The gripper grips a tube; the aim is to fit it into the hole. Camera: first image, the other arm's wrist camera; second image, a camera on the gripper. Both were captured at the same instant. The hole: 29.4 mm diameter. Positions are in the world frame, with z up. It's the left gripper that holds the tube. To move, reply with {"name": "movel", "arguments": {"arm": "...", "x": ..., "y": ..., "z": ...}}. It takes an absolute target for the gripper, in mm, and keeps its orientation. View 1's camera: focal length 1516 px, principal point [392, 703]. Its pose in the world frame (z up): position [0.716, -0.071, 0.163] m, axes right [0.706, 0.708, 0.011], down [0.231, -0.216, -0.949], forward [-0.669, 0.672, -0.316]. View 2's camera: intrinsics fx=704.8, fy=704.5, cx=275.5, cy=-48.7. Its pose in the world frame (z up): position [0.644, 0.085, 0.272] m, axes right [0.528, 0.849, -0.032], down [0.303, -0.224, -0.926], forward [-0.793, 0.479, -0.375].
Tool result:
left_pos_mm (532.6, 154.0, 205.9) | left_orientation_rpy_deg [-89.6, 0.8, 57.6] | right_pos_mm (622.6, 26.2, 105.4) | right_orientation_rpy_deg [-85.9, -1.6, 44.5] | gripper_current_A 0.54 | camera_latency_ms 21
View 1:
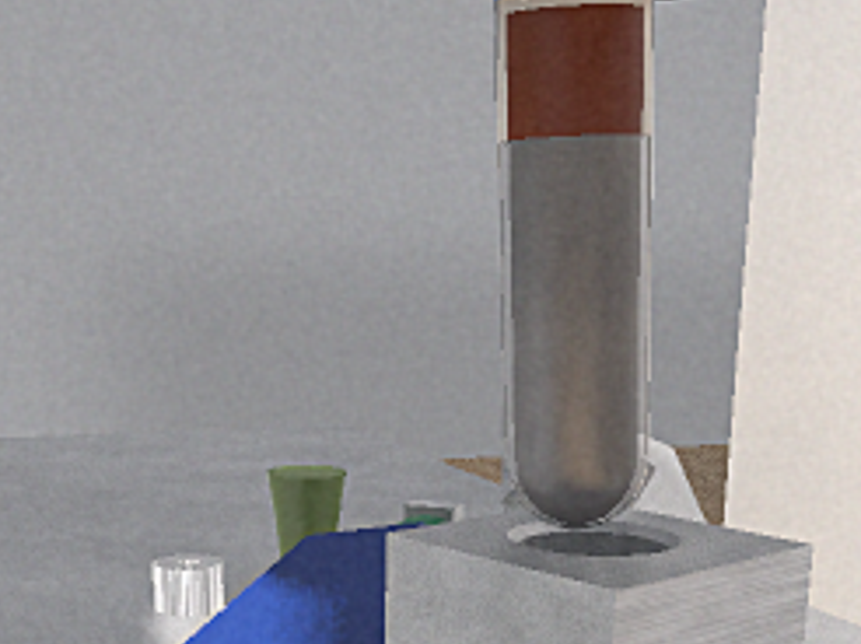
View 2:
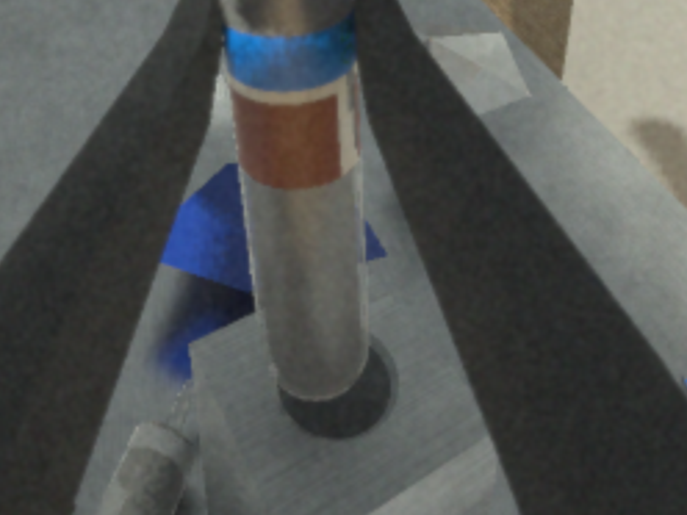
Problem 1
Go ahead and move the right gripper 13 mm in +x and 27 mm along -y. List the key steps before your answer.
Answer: Now at (622.6, 26.2, 105.4)
Move by (13.0, -27.0, 0.0)
x: 622.6 + 13.0 = 635.6
y: 26.2 - 27.0 = -0.8
z: 105.4 + 0.0 = 105.4
Answer: {"name": "movel", "arguments": {"arm": "right", "x": 635.6, "y": -0.8, "z": 105.4}}
